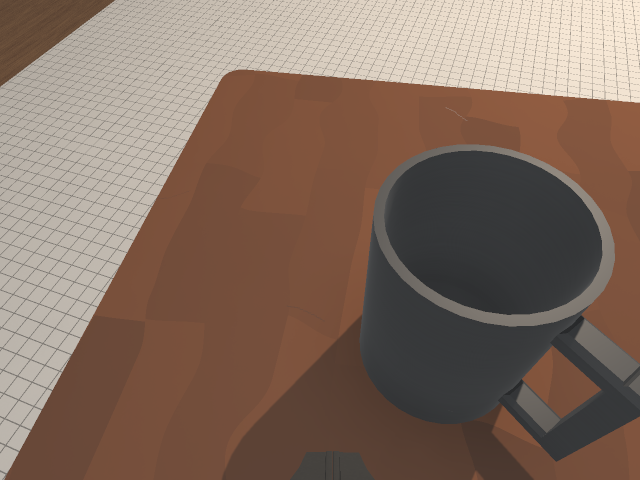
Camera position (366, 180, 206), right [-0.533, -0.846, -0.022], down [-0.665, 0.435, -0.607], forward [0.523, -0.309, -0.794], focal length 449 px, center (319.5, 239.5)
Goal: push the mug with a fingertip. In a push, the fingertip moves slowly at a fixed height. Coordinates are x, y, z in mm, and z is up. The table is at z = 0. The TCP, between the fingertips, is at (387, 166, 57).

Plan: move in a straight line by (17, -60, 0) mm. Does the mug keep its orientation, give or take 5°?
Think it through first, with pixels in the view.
The push goes from (332, 472) to (446, 330).
In the view, it goes mostly up.
The center of mass is at (465, 314). Projected to the push's height, it's at (475, 293).
The push's line passes through the center of mass.
Pushing up, through the center of mass, slides it with almost no turn.
Answer: Yes.

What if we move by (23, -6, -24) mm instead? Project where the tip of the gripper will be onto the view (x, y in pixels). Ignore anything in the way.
(312, 417)

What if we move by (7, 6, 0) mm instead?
(302, 464)

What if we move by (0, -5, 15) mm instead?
(349, 451)

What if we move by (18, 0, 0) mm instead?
(302, 420)

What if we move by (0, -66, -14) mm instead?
(482, 373)

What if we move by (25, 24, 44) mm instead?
(186, 398)

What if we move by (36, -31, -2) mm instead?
(350, 331)
